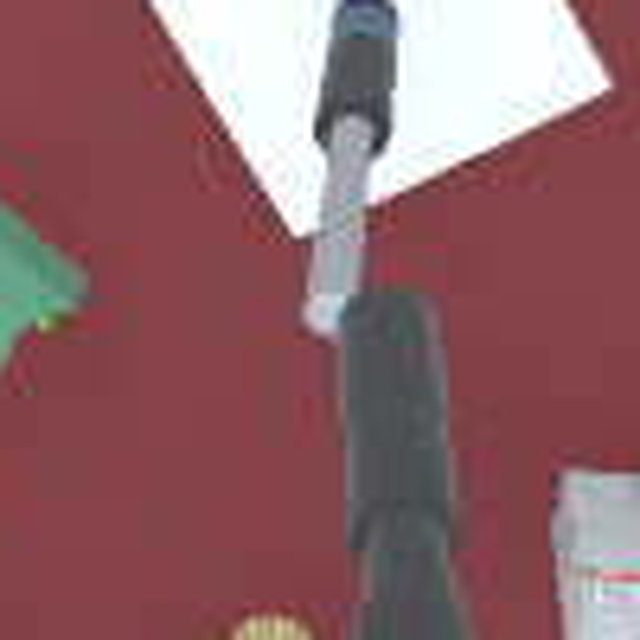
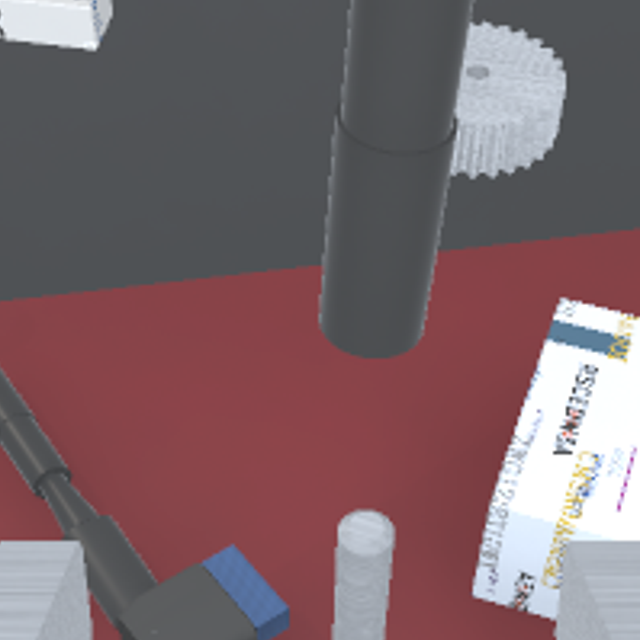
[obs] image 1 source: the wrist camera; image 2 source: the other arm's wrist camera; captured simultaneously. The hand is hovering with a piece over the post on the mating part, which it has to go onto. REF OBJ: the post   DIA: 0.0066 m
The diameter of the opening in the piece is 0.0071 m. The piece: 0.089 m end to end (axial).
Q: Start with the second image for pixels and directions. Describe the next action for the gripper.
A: Swing the piece's tail end 3 degrees left and 2 degrees towards the camera, pivoting on its leading end. Move the piece 1.0 mm right and 12.3 mm towards the camera. Then guide it straight on.
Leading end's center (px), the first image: (386, 325)
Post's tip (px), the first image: (329, 319)
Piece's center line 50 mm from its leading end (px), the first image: (408, 569)
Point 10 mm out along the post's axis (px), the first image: (325, 356)
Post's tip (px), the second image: (366, 526)
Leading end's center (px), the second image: (371, 324)
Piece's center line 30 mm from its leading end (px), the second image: (403, 67)
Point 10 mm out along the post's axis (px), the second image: (370, 470)
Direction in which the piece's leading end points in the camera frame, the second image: [-0.07, 0.59, 0.81]
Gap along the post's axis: 19.7 mm
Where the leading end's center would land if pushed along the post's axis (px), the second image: (363, 444)
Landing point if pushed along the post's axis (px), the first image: (390, 254)

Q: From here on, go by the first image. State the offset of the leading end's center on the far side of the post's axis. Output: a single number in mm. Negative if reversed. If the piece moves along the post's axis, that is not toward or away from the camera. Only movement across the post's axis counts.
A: -10.2

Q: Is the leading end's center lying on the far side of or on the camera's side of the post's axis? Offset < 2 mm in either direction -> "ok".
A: Camera's side
